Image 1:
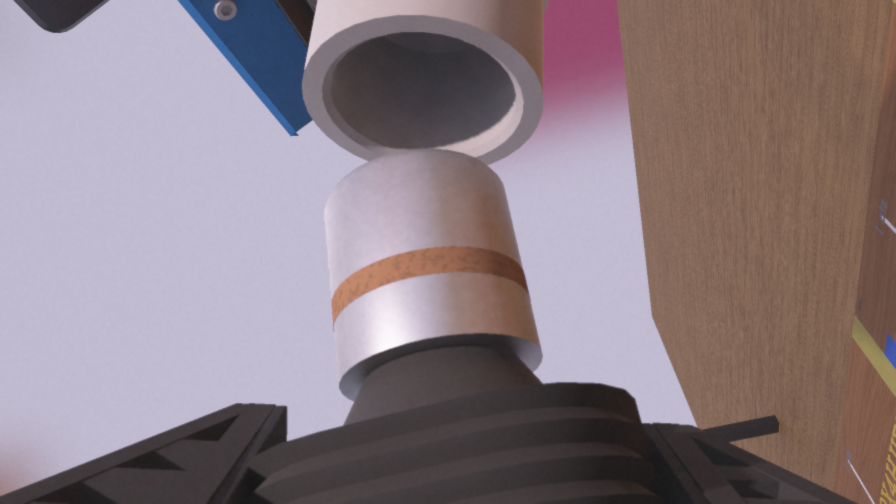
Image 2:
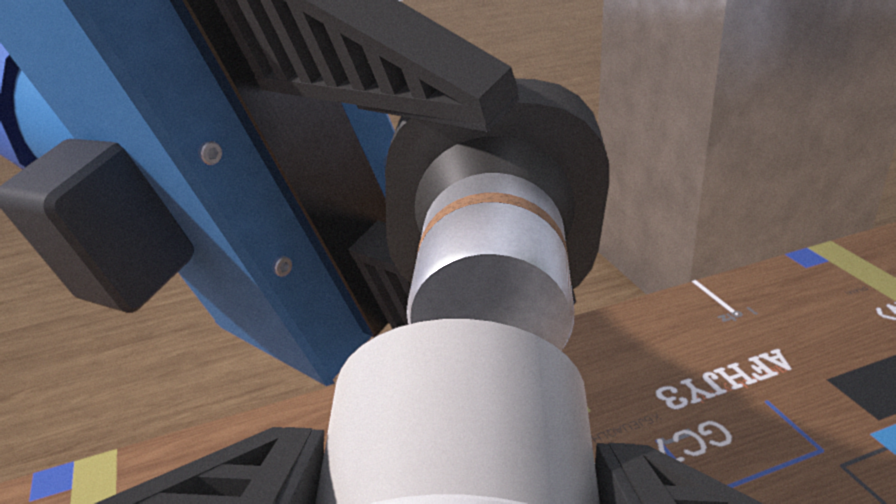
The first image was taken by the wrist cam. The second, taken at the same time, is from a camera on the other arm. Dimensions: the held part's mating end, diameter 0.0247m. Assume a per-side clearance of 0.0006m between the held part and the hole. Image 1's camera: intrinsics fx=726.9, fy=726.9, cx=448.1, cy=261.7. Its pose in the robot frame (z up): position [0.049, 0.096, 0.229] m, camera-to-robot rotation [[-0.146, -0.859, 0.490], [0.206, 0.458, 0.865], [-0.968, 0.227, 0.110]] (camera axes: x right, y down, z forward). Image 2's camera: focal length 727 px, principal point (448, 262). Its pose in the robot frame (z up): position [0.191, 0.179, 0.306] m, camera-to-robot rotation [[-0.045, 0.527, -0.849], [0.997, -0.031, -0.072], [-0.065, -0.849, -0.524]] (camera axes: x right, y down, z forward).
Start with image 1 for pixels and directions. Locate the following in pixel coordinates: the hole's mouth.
(422, 105)

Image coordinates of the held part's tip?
(414, 202)

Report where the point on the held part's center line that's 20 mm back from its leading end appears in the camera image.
(436, 336)

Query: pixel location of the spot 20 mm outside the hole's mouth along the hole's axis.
(411, 230)

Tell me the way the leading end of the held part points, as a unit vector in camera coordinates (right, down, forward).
[-0.15, -0.87, 0.47]

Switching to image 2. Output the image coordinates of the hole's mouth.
(460, 401)

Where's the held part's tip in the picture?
(489, 322)

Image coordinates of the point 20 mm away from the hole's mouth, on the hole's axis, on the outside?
(462, 294)

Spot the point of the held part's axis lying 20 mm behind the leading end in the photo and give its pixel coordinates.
(492, 251)

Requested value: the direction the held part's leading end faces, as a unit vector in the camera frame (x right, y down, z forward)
[-0.07, 0.53, -0.85]

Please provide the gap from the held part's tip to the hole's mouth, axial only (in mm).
13 mm

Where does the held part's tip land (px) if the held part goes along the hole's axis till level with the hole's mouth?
(490, 396)

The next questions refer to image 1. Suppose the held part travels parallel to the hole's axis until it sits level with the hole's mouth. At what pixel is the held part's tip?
(421, 125)

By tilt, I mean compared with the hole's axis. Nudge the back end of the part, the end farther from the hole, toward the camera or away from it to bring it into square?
Away from it

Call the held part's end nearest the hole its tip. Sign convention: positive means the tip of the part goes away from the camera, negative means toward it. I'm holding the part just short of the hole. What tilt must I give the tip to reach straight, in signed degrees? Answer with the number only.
-2.1

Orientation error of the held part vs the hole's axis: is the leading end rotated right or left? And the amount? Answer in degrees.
left, 11.9°

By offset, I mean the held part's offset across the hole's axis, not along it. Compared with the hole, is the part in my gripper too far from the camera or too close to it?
It's too far from the camera.

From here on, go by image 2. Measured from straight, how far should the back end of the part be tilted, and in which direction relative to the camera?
11.9°, toward the camera

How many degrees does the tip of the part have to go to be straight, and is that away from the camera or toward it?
11.9°, away from the camera
